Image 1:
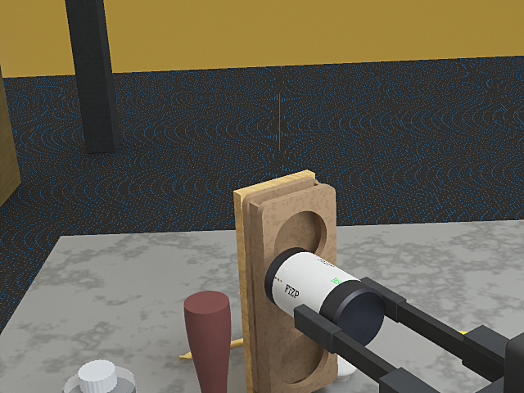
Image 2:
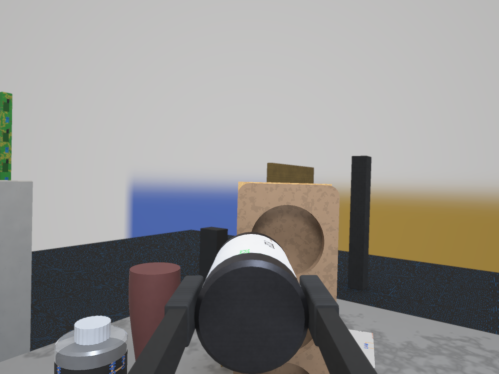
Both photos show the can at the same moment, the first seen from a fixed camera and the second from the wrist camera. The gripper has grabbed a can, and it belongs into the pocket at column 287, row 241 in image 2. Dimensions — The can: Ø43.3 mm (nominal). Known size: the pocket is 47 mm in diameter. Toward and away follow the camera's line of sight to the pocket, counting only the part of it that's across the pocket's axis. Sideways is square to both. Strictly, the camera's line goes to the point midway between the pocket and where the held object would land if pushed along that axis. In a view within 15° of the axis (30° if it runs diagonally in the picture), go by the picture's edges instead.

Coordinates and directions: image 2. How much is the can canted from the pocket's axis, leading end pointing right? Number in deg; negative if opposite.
0.0

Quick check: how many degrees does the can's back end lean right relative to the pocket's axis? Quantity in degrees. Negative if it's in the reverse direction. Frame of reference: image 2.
0.0

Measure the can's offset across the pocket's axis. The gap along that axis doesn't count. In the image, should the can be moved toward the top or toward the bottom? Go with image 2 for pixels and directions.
Top

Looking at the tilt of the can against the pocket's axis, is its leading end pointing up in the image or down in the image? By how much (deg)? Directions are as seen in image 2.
0.0 degrees

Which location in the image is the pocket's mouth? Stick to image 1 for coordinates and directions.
(301, 242)

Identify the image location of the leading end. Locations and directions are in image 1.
(288, 275)

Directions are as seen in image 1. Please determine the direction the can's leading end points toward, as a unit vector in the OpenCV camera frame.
[-0.56, -0.29, 0.78]

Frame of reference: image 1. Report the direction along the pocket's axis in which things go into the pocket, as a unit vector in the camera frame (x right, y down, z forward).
[-0.56, -0.29, 0.78]

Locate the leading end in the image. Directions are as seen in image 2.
(251, 267)

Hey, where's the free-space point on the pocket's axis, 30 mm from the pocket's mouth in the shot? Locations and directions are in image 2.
(292, 251)

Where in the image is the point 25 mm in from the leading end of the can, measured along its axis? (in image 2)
(251, 279)

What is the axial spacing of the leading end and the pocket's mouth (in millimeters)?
15.0

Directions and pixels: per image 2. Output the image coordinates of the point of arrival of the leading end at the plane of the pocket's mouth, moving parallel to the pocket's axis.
(251, 262)

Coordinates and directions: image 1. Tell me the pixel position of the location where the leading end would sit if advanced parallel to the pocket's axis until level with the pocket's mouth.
(276, 267)

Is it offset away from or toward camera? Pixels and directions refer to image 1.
Toward

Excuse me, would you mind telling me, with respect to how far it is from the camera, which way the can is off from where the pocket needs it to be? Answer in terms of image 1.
Too near the camera
